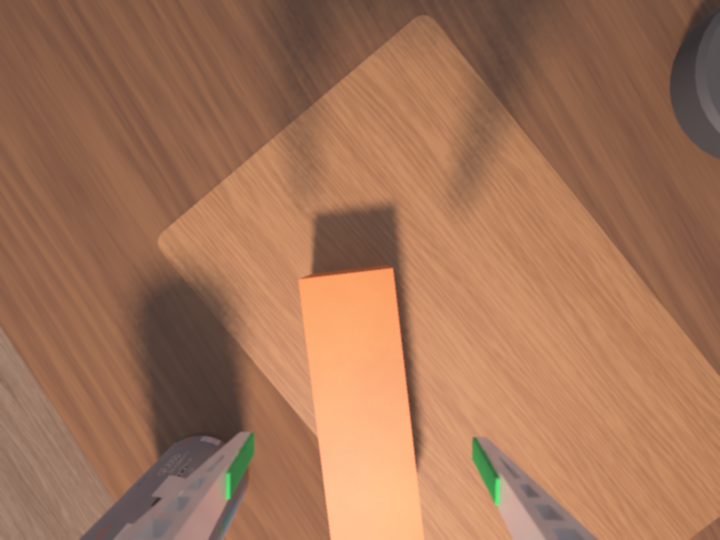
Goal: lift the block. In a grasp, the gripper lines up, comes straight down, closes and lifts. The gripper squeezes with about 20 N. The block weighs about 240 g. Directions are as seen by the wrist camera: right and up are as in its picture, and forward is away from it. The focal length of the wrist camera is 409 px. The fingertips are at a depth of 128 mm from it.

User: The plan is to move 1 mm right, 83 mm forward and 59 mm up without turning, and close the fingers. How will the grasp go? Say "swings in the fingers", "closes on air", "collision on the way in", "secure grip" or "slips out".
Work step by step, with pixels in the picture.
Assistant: Open fingertips: (297, 261) and (429, 263)
Their height above the table: 26 mm
Way in: clear.
The fingers overlap it by 19 mm from their tips.
They meet a corner or a slope.
That's too steep for friction to hold.
Answer: slips out
